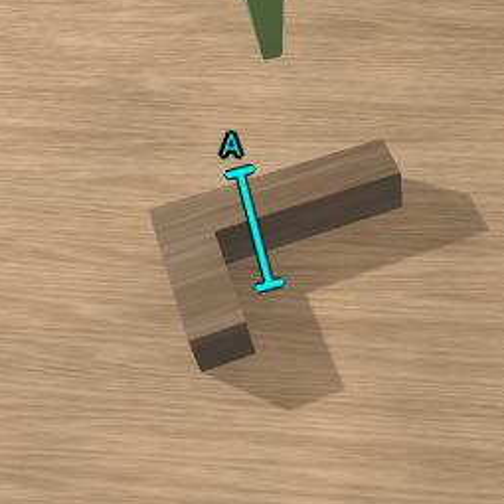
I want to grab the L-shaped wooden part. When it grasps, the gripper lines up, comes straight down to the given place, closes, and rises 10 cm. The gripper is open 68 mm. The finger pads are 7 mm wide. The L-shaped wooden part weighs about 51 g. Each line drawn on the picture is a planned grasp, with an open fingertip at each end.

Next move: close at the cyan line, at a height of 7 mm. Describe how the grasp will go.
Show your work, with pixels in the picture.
Open fingertips: [239, 172] and [269, 285]
Way in: clear.
The fingers overlap it by 17 mm from their tips.
Width at the pads: 23 mm
Once gripped, the pads press on it about 5° from head-on.
Weight: about 51 g
Center of mass: [258, 235], 11 mm horizontally from the middle of where it's gripped
The pads can hold that.
Answer: It's held firmly, and lifts cleanly.
